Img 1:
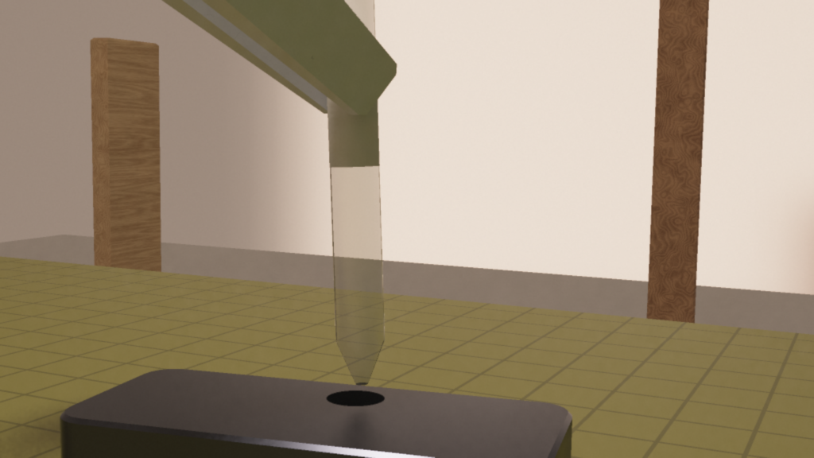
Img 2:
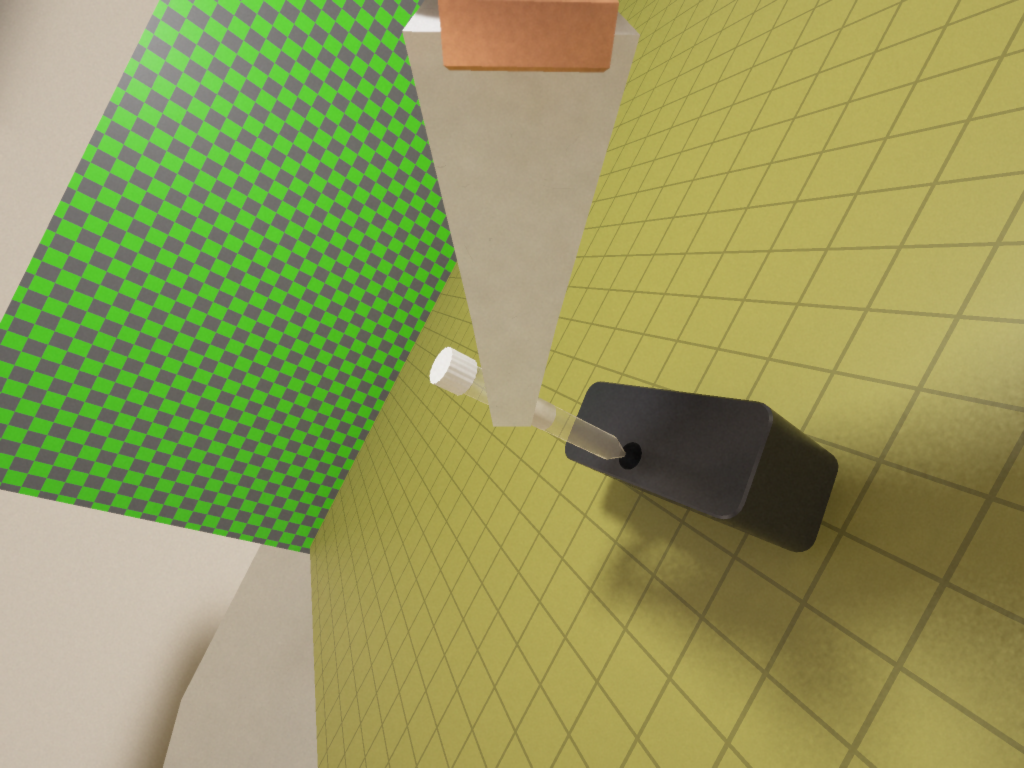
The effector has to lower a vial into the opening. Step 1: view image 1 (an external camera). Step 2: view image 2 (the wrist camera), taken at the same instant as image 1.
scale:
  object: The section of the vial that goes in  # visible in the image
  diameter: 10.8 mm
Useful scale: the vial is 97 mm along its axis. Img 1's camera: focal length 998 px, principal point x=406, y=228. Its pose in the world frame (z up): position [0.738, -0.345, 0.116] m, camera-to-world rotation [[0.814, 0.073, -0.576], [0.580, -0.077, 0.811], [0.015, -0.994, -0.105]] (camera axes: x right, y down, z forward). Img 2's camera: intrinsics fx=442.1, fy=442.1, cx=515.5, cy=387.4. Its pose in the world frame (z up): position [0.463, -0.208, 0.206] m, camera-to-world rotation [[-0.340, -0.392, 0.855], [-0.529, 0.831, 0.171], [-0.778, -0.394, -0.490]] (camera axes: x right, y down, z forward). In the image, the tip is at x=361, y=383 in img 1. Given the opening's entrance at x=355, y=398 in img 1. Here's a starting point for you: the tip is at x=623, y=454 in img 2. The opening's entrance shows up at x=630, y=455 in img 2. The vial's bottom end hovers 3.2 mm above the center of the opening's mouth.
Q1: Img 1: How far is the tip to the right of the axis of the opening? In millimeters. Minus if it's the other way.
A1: 1.4
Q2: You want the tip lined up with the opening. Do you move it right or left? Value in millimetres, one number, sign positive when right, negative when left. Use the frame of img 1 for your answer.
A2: -1.4
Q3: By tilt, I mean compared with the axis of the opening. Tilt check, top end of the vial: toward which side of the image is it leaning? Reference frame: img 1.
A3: Left
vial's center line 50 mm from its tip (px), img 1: x=354, y=157
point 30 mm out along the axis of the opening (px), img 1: x=356, y=263
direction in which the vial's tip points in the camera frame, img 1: [0.03, 1.00, 0.09]
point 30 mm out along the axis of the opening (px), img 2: x=583, y=432
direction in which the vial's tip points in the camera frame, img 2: [0.76, 0.39, 0.53]
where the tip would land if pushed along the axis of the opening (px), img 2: x=627, y=456
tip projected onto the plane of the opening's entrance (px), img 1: x=361, y=397
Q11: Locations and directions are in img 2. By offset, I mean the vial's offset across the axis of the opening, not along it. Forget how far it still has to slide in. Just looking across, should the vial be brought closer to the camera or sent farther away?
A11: closer
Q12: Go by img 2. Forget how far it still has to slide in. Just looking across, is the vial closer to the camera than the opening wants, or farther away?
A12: farther away
